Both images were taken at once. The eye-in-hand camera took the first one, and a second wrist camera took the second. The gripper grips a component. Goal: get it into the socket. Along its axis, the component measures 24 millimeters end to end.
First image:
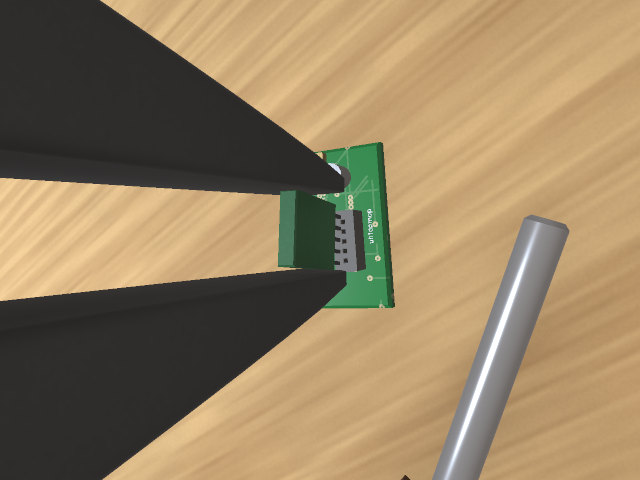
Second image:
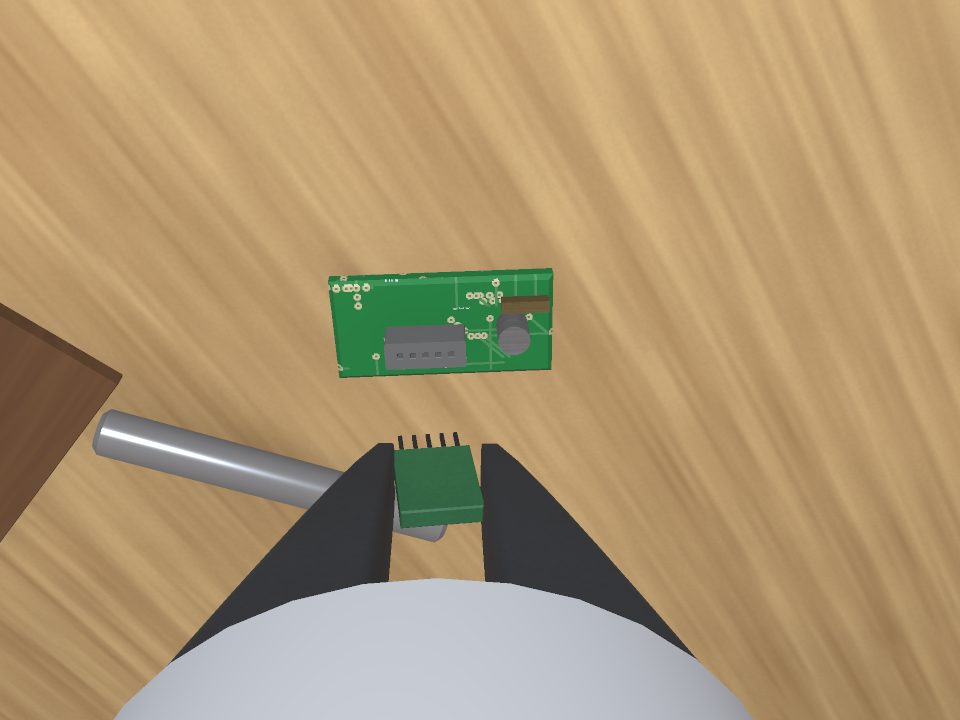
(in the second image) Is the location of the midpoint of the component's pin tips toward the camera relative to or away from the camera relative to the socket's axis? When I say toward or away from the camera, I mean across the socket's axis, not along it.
away

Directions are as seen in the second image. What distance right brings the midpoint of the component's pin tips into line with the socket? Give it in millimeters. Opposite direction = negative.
-0.8

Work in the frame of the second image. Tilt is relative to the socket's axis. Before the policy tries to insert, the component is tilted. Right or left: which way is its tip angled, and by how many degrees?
Left, 7 degrees

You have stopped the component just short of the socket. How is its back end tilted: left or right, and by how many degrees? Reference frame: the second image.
Right, 7°

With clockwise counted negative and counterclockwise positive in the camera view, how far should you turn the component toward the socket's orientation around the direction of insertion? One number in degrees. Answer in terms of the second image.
+3°

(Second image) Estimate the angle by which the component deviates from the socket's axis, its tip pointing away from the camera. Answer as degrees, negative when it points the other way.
1

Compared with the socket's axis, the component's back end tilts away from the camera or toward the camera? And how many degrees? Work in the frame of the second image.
toward, 1°
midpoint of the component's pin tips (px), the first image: (339, 240)
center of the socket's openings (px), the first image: (344, 241)
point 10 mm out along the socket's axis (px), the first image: (329, 242)
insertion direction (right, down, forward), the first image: [0.41, -0.01, 0.91]
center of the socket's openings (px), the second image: (425, 355)
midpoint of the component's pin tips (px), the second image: (427, 435)
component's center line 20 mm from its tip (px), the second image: (440, 504)
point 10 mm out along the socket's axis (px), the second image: (424, 382)
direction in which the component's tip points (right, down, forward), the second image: [-0.15, -0.50, 0.85]
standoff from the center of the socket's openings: 18.7 mm
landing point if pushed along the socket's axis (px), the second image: (428, 381)
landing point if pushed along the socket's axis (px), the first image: (366, 238)

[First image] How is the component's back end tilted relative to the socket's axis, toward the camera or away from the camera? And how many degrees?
0°

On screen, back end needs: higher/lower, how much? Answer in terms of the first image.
Lower, 7°
